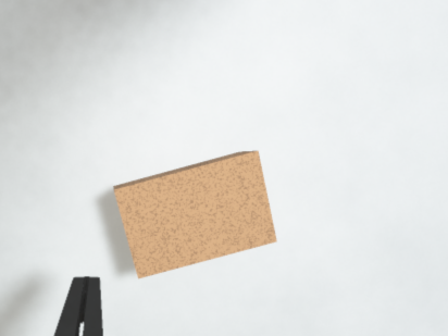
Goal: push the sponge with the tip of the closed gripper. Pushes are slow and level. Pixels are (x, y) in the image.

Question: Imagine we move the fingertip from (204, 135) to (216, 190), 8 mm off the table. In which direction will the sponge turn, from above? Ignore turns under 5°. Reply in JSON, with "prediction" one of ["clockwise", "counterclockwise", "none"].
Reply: {"prediction": "clockwise"}
